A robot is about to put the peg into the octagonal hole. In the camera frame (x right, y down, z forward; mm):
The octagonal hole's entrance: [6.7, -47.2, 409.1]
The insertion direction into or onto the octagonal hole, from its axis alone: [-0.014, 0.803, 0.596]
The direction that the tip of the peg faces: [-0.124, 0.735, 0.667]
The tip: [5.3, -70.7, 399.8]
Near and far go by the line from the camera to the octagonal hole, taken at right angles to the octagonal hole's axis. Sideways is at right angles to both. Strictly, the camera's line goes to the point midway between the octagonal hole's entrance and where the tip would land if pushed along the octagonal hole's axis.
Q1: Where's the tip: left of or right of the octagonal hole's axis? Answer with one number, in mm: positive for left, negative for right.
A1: 1.9
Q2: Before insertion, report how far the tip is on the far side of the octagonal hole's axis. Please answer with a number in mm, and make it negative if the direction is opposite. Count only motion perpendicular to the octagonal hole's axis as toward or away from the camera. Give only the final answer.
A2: 6.5
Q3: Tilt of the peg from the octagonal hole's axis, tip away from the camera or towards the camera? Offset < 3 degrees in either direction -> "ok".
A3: Away
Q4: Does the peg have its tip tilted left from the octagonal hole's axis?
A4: Yes
